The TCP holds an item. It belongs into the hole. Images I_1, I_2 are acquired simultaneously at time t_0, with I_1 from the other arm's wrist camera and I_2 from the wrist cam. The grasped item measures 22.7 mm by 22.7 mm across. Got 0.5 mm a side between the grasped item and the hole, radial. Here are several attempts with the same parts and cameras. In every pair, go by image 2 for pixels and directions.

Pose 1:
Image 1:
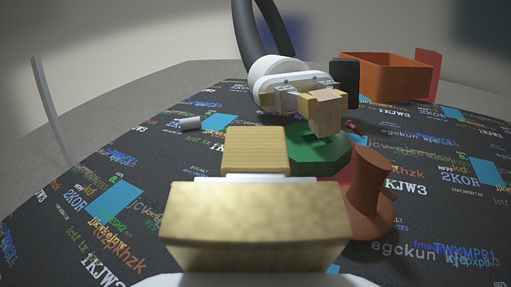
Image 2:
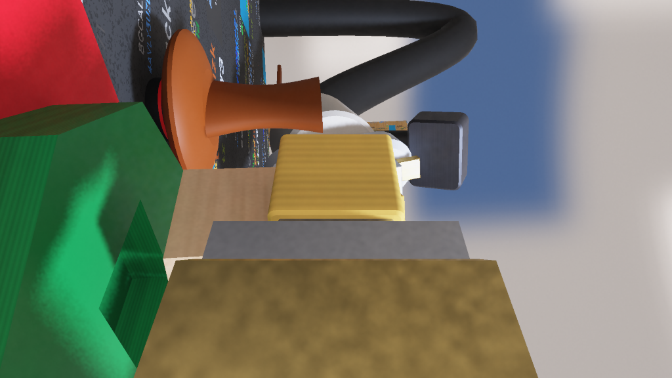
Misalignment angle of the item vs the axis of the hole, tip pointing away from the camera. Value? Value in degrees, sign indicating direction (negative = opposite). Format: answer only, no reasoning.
-6
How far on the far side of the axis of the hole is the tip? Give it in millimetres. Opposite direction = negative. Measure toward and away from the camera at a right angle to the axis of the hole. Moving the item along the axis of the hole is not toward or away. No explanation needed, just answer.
-5
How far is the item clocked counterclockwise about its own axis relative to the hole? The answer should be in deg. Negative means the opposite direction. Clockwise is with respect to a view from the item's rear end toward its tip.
-5
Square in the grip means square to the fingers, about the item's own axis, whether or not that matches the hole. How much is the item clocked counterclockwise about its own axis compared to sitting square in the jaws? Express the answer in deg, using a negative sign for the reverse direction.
-4
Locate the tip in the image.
[184, 258]

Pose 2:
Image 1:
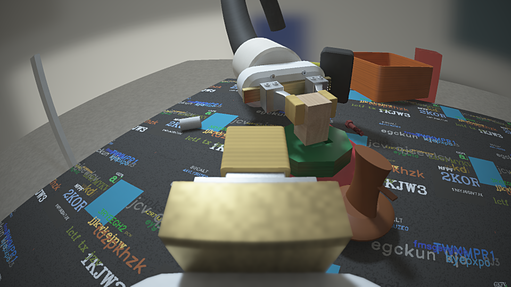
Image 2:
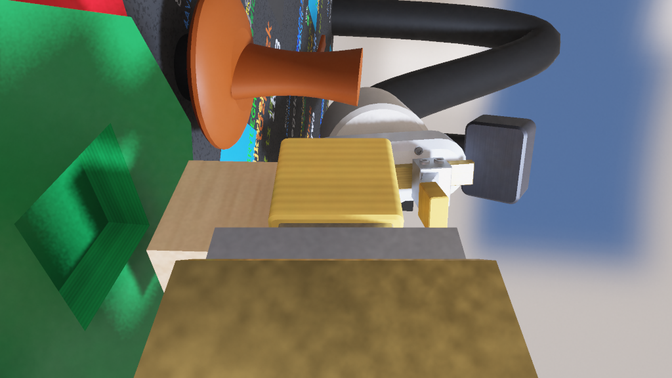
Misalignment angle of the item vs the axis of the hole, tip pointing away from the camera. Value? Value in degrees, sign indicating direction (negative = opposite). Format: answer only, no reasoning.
-3
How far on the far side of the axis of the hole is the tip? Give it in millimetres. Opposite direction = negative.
13
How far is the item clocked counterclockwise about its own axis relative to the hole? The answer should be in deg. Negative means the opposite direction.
1
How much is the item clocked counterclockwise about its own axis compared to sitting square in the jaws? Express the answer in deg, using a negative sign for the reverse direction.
0
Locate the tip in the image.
[184, 244]
